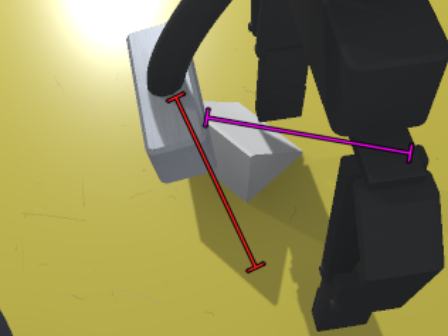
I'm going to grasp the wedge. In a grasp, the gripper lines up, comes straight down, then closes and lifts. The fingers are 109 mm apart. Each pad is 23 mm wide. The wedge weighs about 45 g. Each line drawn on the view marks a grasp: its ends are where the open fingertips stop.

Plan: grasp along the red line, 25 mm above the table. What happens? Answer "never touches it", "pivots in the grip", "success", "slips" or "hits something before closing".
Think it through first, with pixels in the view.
Open fingertips: (175, 97) and (255, 267)
Way in: clear.
The fingers overlap it by 18 mm from their tips.
They meet a corner or a slope.
That's too steep for friction to hold.
Answer: slips
